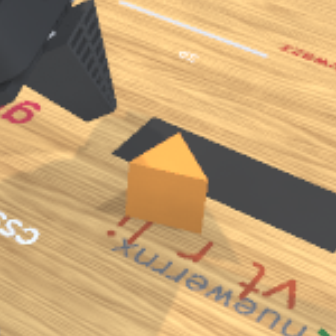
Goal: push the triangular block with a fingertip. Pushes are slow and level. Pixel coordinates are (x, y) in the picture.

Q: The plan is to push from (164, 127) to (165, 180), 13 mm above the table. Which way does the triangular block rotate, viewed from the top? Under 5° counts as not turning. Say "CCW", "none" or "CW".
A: CW
